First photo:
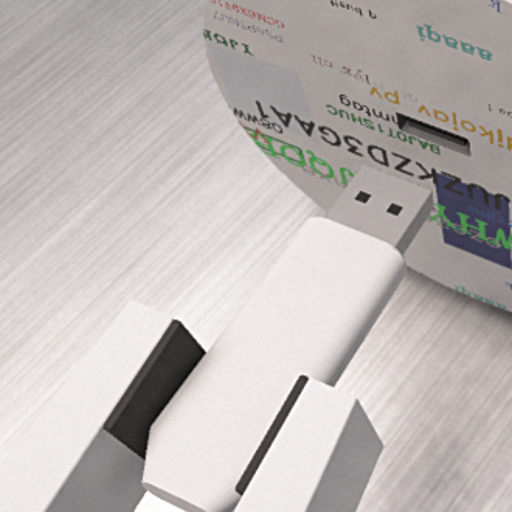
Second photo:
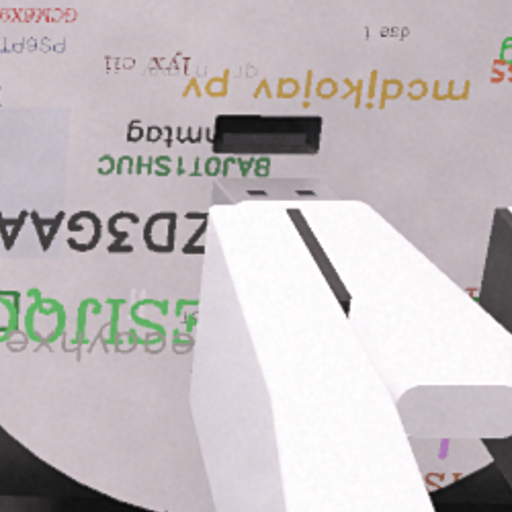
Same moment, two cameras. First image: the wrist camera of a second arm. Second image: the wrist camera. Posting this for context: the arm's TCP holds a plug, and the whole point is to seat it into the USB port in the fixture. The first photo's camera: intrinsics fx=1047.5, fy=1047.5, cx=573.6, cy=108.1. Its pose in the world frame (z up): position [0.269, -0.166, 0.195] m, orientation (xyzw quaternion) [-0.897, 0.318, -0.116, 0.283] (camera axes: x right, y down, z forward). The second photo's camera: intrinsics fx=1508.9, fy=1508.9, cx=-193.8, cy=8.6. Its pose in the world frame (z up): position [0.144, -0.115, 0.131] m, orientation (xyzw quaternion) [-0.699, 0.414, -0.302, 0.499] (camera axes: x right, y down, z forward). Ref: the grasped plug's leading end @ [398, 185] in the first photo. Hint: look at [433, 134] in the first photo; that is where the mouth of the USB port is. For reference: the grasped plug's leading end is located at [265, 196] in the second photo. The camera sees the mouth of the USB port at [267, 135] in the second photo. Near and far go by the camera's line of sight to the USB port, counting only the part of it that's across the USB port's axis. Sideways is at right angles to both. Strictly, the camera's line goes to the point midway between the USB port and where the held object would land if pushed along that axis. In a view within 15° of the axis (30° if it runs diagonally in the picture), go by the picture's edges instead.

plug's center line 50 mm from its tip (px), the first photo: [195, 478]
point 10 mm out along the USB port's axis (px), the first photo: [402, 185]
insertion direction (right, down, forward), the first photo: [0.39, -0.74, 0.54]
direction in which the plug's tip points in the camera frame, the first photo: [0.38, -0.66, 0.65]
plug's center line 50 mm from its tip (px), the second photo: [443, 392]
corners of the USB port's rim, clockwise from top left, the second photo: [215, 114], [323, 115], [318, 155], [211, 153]
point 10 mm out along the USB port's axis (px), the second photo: [292, 171]
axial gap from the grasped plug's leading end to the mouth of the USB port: 8.1 mm
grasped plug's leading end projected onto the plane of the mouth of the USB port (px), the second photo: [246, 166]
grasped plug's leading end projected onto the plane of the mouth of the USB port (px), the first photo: [423, 144]

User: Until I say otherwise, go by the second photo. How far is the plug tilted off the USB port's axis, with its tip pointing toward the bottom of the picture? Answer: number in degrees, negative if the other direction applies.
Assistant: 8

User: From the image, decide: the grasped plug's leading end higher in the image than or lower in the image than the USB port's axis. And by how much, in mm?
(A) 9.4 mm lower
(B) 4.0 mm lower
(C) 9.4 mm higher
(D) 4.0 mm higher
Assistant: B

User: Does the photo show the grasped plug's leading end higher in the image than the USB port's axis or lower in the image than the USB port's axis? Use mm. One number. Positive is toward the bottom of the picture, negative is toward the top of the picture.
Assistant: 4.0
